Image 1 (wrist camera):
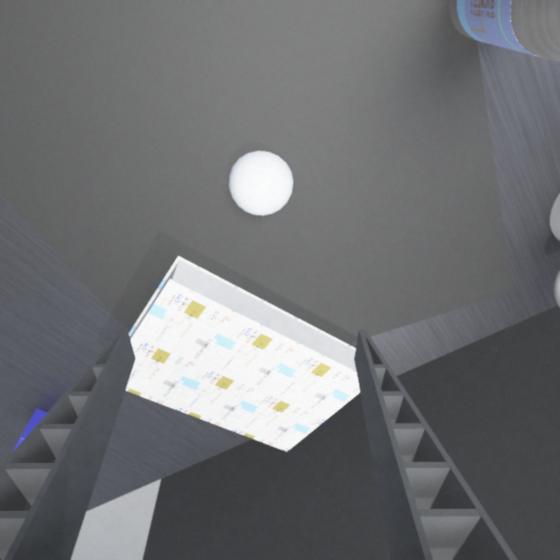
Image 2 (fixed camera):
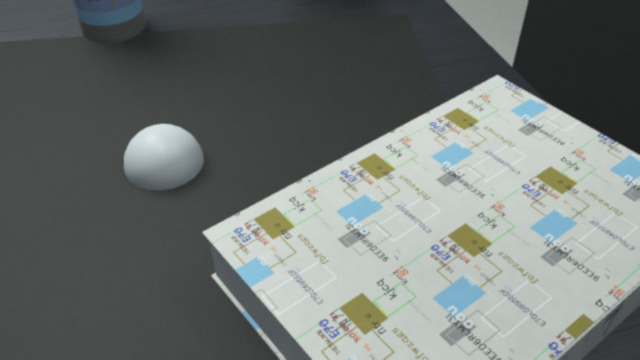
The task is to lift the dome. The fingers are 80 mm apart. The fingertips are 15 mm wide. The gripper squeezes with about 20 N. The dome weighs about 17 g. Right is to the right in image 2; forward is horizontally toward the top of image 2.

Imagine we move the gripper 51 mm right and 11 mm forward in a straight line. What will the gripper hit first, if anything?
Nothing
